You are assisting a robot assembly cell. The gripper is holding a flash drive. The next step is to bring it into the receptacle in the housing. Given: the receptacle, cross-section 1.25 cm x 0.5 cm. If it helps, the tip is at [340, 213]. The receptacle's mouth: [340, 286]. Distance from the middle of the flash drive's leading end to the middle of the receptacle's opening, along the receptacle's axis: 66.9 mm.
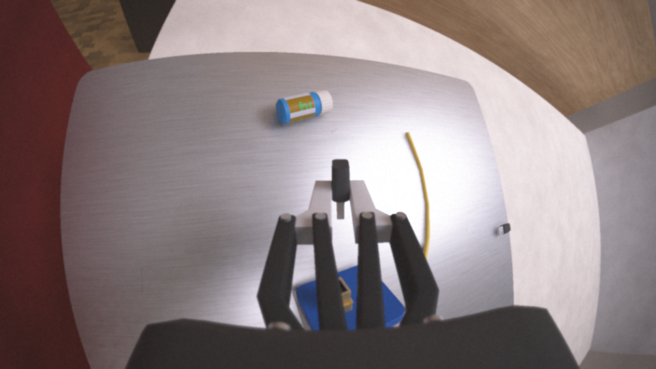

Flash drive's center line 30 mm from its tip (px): [340, 167]
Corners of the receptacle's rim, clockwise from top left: [333, 281], [339, 279], [347, 290], [341, 293]
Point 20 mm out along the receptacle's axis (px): [341, 268]
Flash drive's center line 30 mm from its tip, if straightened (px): [340, 167]
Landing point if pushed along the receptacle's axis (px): [339, 286]
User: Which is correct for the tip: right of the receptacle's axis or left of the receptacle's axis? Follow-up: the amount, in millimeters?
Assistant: Left, 1 mm
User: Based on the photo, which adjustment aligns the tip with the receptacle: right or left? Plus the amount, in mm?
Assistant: Right, 1 mm
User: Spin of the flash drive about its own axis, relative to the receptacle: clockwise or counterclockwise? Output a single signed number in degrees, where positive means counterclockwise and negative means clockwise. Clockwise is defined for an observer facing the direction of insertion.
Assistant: -25
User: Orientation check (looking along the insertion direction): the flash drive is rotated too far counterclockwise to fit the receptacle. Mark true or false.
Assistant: False
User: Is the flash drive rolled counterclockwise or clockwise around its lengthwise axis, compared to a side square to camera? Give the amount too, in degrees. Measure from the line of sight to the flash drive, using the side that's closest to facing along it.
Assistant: Counterclockwise, 3°
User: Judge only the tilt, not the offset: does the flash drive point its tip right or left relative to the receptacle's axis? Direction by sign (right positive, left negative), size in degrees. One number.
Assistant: 0
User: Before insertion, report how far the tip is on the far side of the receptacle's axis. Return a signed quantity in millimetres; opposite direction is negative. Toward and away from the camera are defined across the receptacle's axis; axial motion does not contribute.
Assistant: -1
